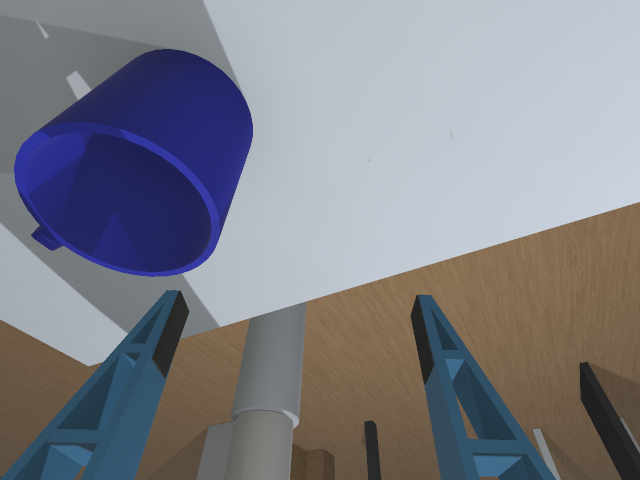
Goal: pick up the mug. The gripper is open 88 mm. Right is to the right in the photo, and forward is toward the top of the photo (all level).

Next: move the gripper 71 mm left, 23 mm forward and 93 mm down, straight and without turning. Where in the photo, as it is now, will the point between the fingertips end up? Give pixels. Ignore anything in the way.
[176, 134]

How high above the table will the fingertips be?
20 mm

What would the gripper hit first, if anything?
The mug

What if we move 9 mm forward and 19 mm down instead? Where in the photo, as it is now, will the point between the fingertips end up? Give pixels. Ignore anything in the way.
[301, 252]

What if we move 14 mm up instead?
[296, 336]

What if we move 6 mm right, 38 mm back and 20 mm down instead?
[316, 317]

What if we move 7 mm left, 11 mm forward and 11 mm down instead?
[282, 262]
